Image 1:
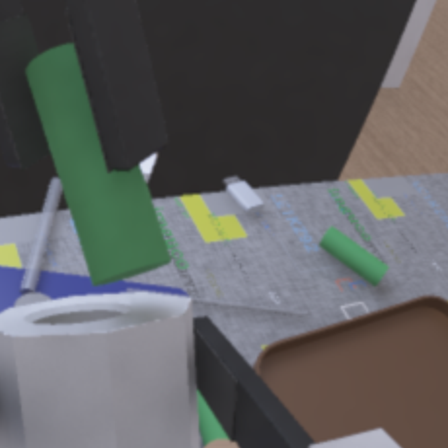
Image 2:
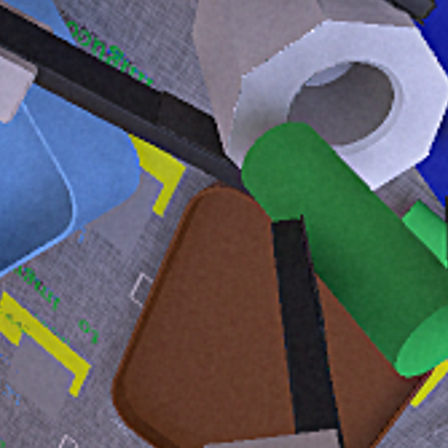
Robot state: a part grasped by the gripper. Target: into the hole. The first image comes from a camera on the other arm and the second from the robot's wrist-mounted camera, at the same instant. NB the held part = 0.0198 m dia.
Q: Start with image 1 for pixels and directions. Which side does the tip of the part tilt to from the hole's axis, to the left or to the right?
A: right
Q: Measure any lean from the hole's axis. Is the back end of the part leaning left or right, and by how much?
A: Left, 12°
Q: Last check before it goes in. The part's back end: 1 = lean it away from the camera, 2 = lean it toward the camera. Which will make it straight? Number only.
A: 2
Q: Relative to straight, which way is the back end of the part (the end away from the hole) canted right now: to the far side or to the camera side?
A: Far side
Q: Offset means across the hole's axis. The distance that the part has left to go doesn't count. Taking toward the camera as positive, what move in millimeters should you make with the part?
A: -11 mm
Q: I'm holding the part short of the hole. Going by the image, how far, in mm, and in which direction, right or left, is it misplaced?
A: 15 mm, right
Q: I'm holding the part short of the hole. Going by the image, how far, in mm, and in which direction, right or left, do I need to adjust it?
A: 15 mm, left
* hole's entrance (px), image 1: [77, 312]
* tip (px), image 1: [132, 273]
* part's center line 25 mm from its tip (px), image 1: [101, 176]
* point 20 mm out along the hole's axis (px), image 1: [69, 236]
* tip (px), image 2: [280, 159]
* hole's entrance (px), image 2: [346, 110]
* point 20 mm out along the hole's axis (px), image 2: [372, 165]
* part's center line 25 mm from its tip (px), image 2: [342, 229]
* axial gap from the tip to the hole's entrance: 10 mm
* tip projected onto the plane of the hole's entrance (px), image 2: [270, 130]
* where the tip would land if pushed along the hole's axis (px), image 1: [136, 315]
